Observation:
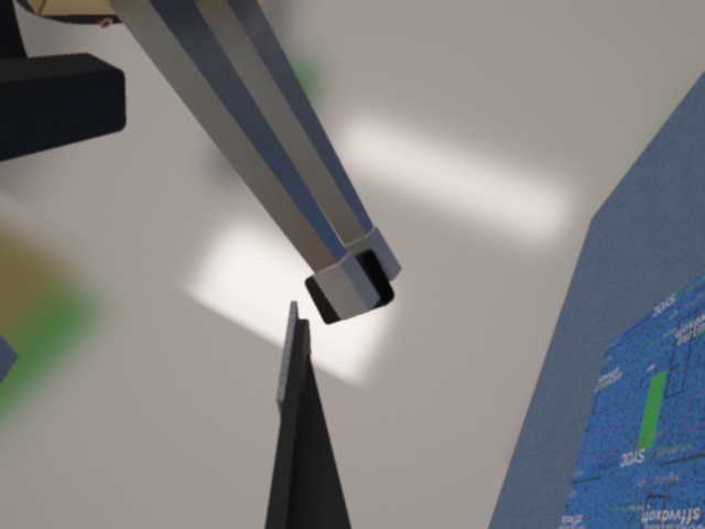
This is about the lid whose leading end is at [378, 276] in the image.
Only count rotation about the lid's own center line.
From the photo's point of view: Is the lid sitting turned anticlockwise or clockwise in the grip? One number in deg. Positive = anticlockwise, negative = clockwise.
-9
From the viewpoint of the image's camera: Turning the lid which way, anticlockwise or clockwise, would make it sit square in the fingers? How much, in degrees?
9° anticlockwise
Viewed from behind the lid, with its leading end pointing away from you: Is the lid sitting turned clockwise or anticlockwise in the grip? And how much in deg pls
9° anticlockwise
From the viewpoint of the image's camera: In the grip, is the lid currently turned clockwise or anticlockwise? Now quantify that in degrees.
9° clockwise
